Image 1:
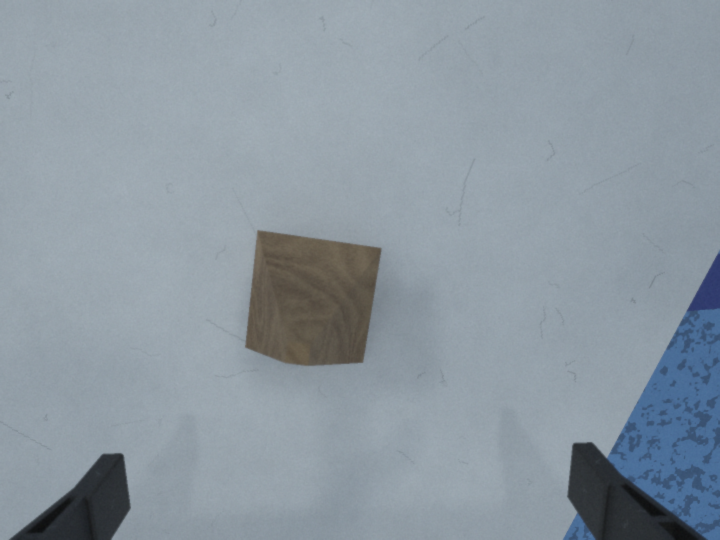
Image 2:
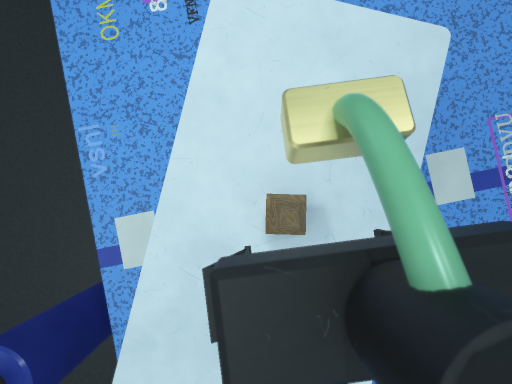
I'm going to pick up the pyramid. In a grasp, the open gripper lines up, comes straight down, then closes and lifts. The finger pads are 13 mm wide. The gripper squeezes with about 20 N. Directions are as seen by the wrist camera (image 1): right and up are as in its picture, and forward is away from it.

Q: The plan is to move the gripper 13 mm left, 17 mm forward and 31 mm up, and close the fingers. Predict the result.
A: It's held firmly, and lifts cleanly.

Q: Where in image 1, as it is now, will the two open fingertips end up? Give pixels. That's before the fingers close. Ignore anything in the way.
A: [112, 343] and [497, 336]

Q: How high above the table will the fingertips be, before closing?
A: 42 mm

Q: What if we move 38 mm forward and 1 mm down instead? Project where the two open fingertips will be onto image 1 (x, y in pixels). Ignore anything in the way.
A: [185, 432] and [518, 425]

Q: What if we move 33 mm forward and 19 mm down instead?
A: [179, 494] and [523, 485]
